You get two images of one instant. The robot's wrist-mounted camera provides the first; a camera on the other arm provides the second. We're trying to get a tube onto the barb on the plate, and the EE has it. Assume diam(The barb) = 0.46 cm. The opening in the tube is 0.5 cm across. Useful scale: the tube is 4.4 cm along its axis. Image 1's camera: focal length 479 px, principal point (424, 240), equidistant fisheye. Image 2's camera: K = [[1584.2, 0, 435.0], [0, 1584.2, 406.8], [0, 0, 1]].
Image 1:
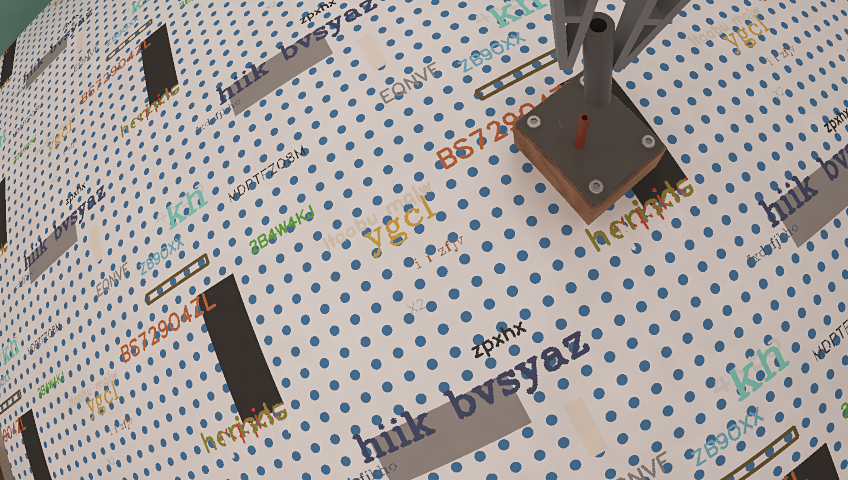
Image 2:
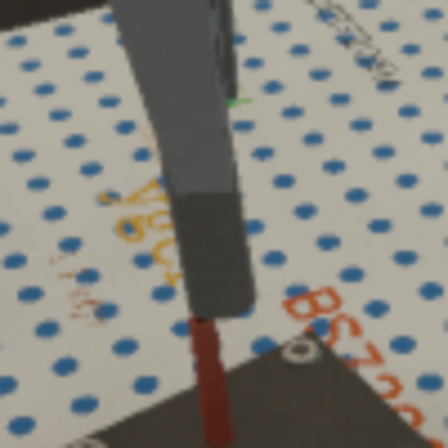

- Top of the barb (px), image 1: (584, 117)
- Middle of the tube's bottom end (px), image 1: (597, 97)
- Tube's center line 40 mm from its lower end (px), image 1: (598, 33)
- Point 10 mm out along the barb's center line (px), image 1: (587, 104)
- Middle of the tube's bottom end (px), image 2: (222, 302)
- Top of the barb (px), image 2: (201, 318)
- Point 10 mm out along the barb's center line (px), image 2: (192, 262)
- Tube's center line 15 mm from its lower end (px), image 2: (206, 205)
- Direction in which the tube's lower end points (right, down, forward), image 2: [0.06, 0.79, 0.61]
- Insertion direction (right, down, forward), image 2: [0.01, 0.72, 0.69]
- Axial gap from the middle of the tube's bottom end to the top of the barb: 6.9 mm
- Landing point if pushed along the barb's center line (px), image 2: (228, 340)
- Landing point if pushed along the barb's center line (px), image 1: (595, 106)

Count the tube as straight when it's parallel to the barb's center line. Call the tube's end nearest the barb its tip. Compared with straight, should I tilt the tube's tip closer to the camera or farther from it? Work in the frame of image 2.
Farther from the camera.

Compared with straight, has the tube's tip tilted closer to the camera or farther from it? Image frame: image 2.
Closer to the camera.

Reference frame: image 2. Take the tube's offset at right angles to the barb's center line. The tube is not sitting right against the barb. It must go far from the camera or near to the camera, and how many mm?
Far from the camera, by 5.4 mm.

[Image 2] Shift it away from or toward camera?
Away

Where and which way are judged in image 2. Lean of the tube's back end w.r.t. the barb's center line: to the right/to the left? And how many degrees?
Left, 1°

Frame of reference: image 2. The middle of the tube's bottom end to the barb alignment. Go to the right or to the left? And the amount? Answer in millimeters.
Left, 3.2 mm

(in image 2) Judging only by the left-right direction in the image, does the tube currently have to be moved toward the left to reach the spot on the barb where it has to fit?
Yes

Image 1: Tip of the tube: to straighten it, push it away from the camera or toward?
Toward

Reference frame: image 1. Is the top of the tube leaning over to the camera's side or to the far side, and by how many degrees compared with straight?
To the camera's side, 4 degrees.
